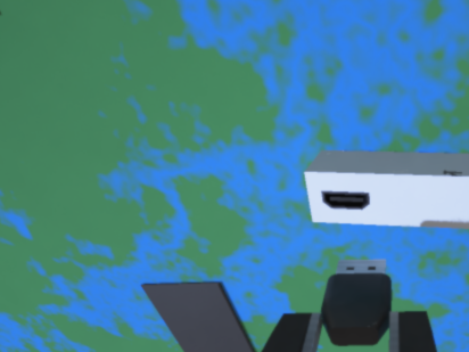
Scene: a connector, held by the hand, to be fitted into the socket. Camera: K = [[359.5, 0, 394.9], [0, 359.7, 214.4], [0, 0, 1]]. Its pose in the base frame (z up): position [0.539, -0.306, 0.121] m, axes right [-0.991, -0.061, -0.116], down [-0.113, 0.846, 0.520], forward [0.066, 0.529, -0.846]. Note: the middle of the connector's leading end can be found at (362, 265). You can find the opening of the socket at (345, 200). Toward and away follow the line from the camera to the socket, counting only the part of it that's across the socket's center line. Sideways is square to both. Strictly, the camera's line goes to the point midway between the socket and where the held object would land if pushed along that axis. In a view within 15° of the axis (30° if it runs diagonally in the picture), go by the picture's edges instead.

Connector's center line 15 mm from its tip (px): (358, 301)
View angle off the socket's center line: 32.6°
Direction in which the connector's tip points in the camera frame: [0.00, -0.52, 0.85]
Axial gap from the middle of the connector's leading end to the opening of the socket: 19.5 mm
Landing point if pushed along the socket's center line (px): (373, 228)
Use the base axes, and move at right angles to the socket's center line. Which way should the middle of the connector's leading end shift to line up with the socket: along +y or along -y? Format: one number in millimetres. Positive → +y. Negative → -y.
-10.1
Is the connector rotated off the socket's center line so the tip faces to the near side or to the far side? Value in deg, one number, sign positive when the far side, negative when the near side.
+2.5
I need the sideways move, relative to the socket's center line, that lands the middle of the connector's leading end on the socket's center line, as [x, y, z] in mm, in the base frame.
[9.6, -10.1, 0.0]
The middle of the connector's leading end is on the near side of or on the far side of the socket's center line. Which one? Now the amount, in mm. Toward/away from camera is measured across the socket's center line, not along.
6.8 mm to the far side
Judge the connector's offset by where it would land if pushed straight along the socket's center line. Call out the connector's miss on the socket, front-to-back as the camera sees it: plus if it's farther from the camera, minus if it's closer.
+6.8 mm
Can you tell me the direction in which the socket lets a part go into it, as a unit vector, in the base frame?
[0.00, 0.00, -1.00]
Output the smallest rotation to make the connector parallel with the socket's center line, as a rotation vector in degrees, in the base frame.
[-1, 7, 0]
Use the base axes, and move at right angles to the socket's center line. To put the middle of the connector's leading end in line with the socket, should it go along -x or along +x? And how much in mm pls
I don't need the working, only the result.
9.6 mm +x
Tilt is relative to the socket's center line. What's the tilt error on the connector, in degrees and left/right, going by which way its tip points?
6.2° left
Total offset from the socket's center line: 13.9 mm
